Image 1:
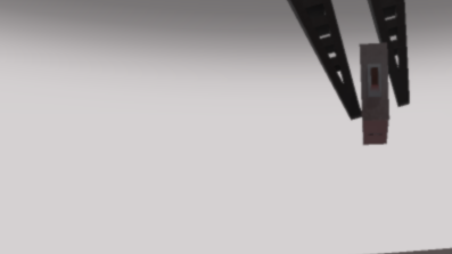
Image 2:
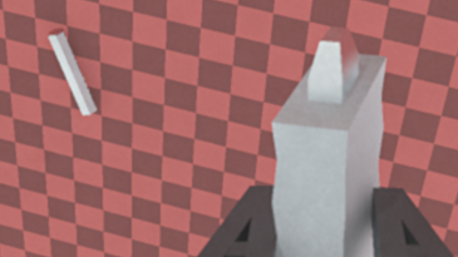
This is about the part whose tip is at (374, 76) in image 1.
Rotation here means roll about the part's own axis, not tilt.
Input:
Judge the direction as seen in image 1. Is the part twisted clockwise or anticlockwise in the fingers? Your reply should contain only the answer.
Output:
clockwise
